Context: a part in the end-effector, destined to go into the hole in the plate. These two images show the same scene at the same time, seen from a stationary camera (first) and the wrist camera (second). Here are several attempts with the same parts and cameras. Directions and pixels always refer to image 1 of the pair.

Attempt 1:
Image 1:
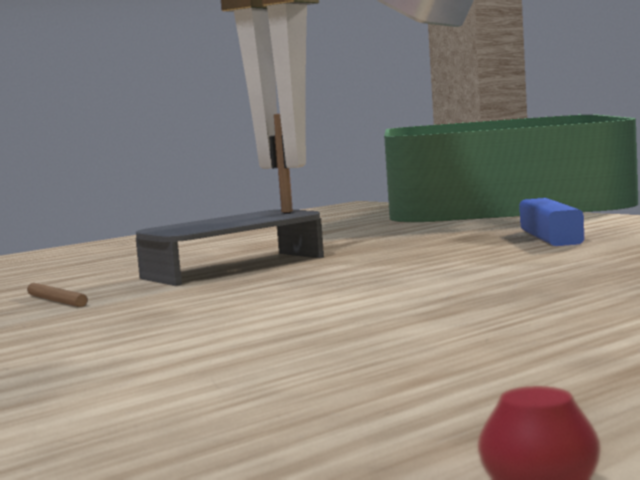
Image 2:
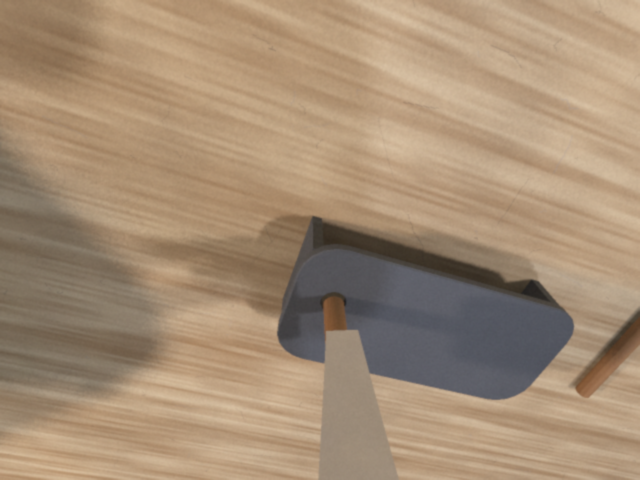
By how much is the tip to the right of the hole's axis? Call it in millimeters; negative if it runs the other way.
0
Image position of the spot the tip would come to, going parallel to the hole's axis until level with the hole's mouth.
[287, 213]
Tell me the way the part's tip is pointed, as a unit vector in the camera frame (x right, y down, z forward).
[0.07, 0.99, 0.13]

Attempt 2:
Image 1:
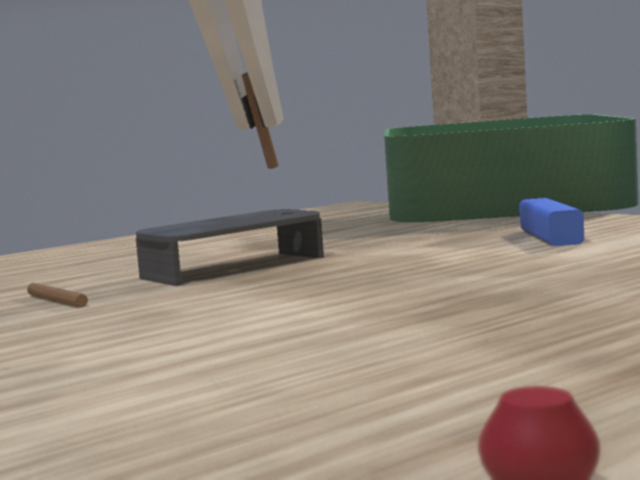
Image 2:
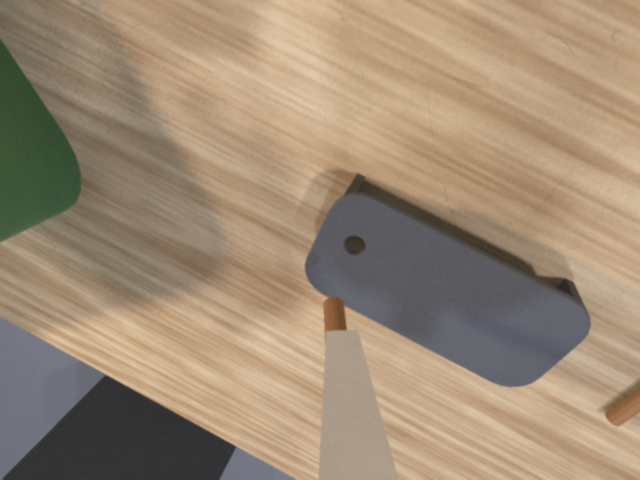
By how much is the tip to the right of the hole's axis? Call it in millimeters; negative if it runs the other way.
-5
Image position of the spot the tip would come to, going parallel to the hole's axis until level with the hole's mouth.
[276, 213]
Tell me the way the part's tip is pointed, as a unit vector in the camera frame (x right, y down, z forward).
[0.24, 0.89, 0.38]

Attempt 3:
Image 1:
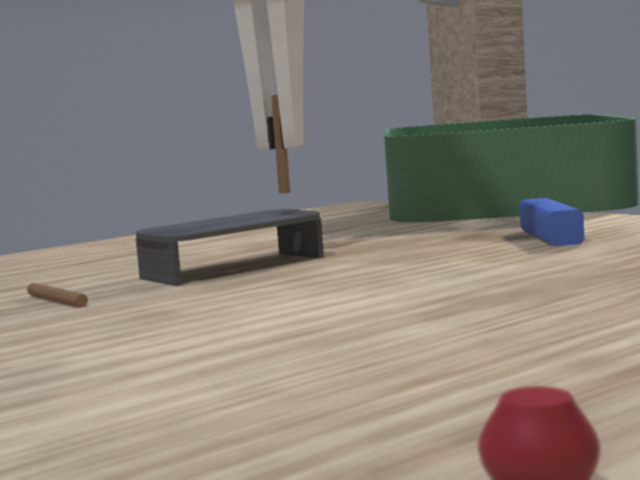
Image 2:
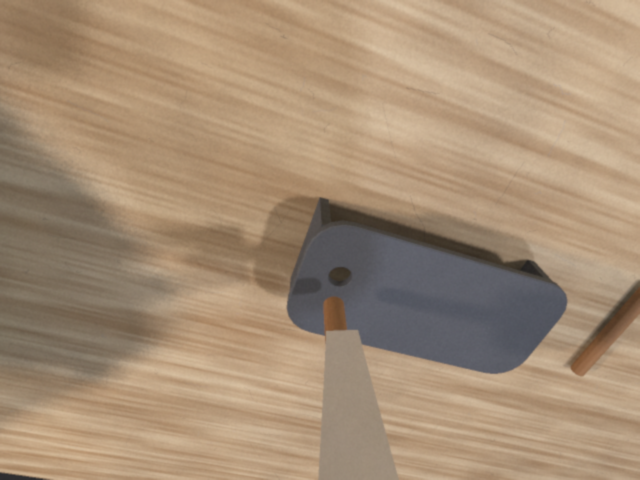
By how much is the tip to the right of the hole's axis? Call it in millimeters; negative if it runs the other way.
0
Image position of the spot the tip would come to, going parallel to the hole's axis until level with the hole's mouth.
[286, 212]
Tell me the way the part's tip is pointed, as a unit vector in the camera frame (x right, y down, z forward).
[0.07, 0.99, 0.13]

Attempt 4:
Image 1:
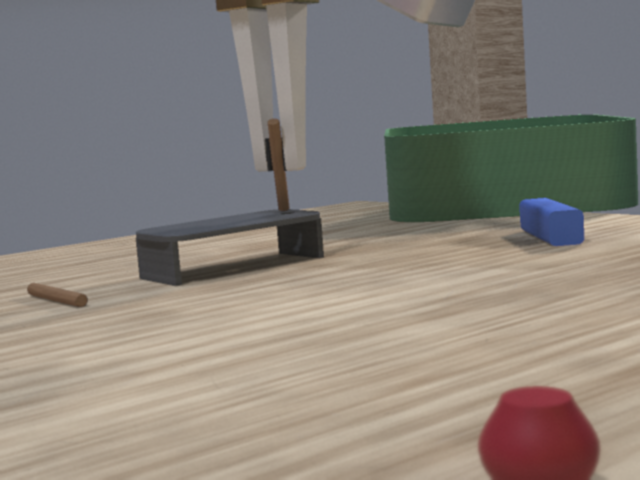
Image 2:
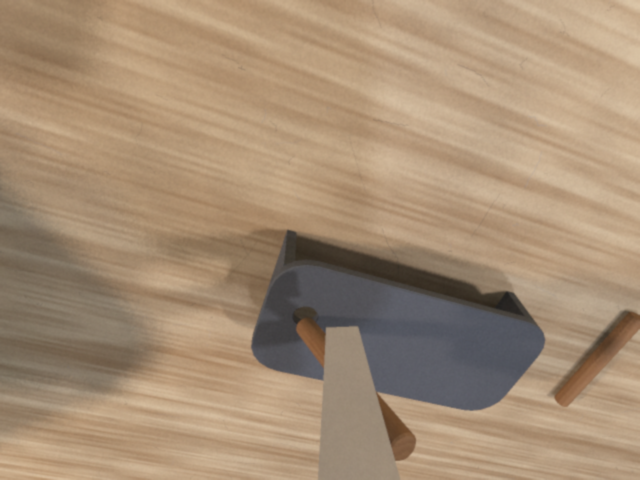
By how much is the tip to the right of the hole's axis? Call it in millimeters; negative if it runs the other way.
-1
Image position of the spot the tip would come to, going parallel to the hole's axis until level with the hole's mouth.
[284, 213]
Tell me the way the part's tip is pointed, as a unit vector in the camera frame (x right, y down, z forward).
[0.08, 0.84, 0.54]

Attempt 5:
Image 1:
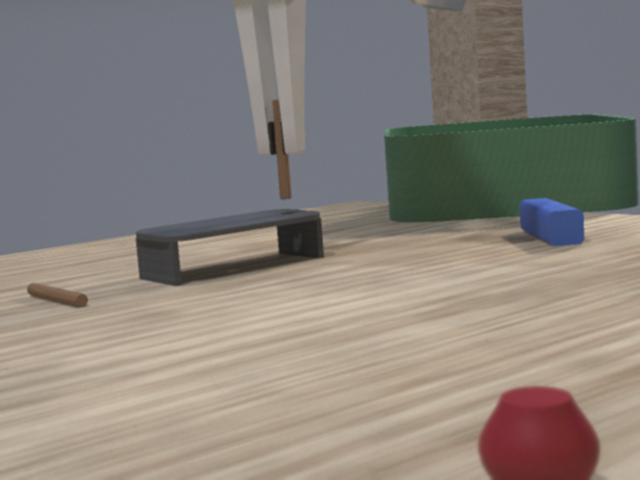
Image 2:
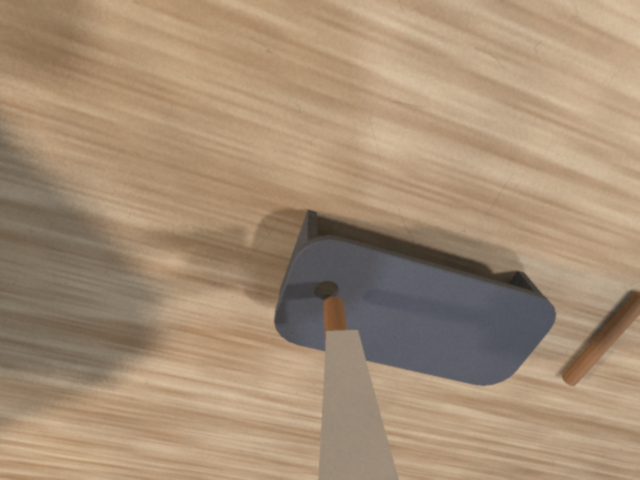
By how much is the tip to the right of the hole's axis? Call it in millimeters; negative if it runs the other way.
0
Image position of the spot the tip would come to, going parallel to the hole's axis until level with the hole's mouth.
[287, 213]
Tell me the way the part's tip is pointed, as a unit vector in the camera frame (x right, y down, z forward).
[0.07, 0.99, 0.13]
